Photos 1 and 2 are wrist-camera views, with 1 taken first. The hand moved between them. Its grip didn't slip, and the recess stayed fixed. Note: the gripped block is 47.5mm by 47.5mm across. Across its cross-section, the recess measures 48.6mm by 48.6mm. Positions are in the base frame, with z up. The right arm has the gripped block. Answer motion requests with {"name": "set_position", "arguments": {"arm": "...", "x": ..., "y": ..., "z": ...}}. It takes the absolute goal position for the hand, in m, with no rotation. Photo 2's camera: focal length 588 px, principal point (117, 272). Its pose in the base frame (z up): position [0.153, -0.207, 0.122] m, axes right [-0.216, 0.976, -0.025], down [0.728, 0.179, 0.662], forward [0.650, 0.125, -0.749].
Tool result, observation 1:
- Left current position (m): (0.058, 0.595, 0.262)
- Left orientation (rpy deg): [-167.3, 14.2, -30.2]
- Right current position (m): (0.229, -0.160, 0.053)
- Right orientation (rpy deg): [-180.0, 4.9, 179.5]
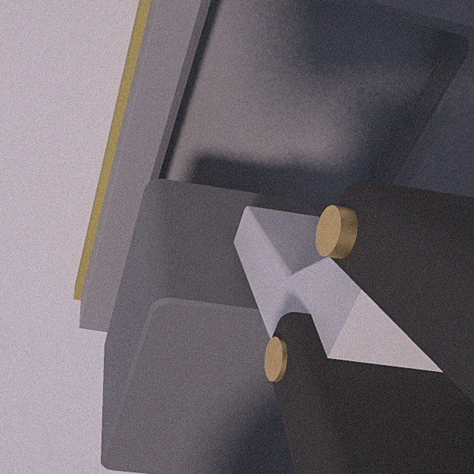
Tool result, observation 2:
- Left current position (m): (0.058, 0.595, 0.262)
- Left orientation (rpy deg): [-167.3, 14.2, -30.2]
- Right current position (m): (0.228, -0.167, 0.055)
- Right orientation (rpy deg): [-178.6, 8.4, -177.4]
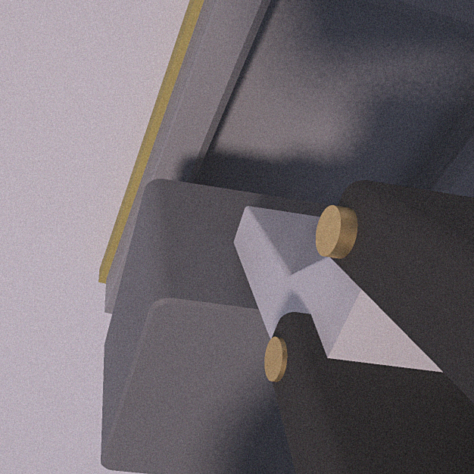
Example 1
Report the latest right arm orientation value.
[-178.6, 8.4, -177.4]
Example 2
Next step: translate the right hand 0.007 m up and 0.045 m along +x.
{"name": "set_position", "arguments": {"arm": "right", "x": 0.273, "y": -0.167, "z": 0.062}}
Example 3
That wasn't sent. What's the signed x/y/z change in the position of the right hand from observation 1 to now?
(-0.001, -0.007, 0.002)
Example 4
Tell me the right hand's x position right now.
0.228
